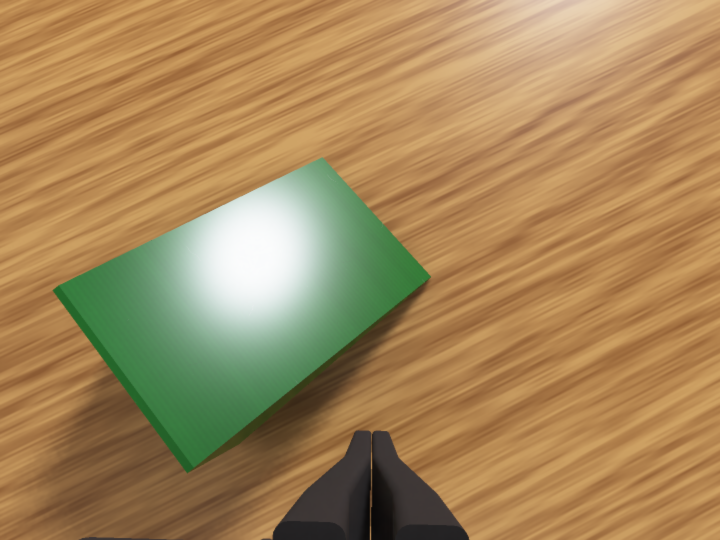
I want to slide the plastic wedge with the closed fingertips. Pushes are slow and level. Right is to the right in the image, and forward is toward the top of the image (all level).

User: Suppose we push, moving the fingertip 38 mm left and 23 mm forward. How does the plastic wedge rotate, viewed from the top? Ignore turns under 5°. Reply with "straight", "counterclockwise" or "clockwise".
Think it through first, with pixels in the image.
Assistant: The push goes from (371, 470) to (241, 386).
In the image, it goes mostly left.
The center of mass is at (243, 312). Projected to the push's height, it's at (235, 309).
The push's line passes below the center of mass.
Pushing left, below the center of mass, turns it clockwise.
Answer: clockwise

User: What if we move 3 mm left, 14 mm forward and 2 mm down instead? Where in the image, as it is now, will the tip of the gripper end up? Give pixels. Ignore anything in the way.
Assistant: (361, 416)

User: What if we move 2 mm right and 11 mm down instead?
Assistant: (379, 462)

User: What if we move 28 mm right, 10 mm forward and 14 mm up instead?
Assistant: (480, 441)

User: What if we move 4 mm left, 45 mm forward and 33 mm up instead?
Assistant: (353, 292)

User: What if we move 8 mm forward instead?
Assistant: (371, 440)

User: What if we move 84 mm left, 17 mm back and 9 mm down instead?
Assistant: (84, 523)

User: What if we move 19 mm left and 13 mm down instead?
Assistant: (307, 461)
